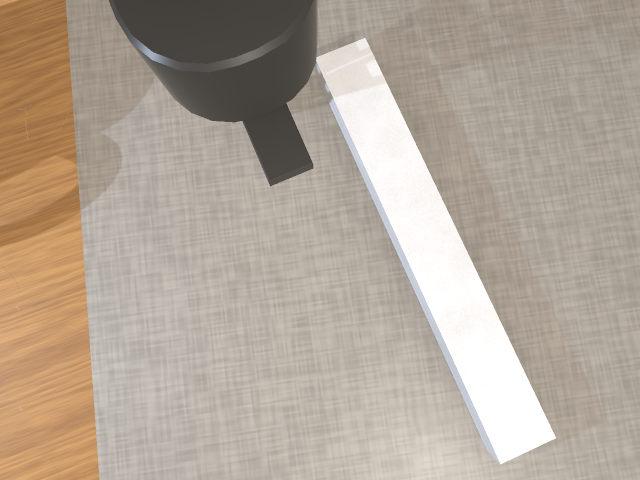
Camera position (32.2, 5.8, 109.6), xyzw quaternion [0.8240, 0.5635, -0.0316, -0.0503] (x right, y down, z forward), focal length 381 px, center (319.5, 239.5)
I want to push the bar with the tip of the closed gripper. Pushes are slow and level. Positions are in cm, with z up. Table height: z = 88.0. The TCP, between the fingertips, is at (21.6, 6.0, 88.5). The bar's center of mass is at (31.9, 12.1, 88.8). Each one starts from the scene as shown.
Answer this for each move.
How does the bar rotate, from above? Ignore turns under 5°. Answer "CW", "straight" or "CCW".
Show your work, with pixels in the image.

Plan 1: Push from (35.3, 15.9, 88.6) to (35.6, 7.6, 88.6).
Center of mass: (424, 238)
Path: (511, 271) to (373, 332)
Looking along the push, its line passes 3.5 cm left of the center of mass.
Pushing on the left turns it clockwise.
Answer: CW

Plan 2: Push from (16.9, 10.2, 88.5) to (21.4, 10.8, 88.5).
Center of mass: (424, 238)
Path: (294, 19) to (332, 82)
Looking along the push, its line passes 0.1 cm left of the center of mass.
That leaves almost no lever to turn it.
Answer: straight
